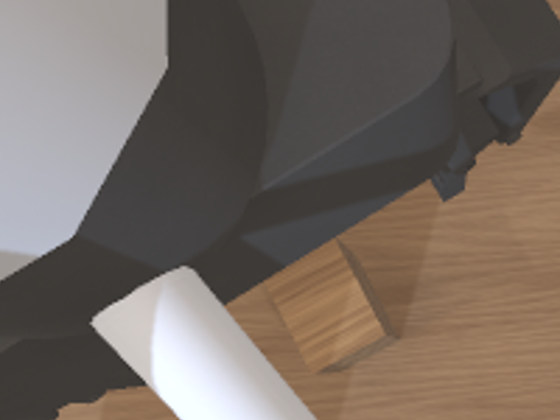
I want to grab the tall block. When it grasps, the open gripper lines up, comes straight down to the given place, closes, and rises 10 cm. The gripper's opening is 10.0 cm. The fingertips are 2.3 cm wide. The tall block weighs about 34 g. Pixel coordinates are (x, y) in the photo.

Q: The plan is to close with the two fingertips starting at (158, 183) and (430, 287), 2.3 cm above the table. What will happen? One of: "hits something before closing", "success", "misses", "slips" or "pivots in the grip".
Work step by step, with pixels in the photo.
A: Way in: clear.
The fingers overlap it by 4.5 cm from their tips.
They meet a corner or a slope.
That's too steep for friction to hold.
Answer: slips
